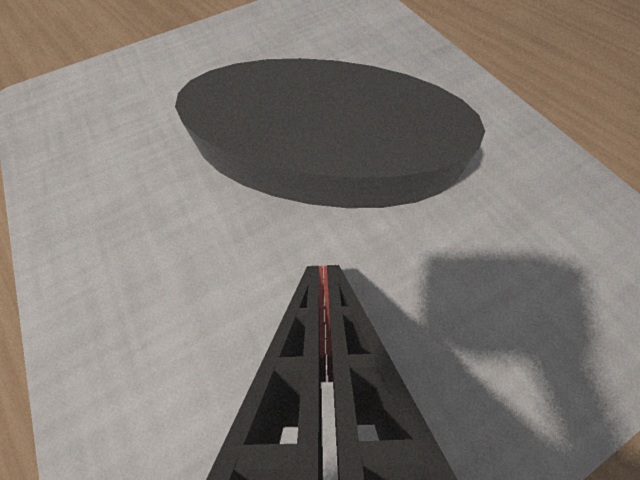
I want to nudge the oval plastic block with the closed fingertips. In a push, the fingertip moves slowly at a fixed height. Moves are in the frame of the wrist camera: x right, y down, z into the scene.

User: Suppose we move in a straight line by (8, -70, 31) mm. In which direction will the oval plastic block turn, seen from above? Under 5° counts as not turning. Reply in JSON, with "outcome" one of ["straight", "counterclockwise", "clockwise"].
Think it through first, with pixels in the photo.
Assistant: The push goes from (323, 276) to (340, 106).
In the photo, it goes mostly up.
The center of mass is at (323, 131). Projected to the push's height, it's at (323, 126).
The push's line passes right of the center of mass.
Pushing up, right of the center of mass, turns it counterclockwise.
Answer: {"outcome": "counterclockwise"}
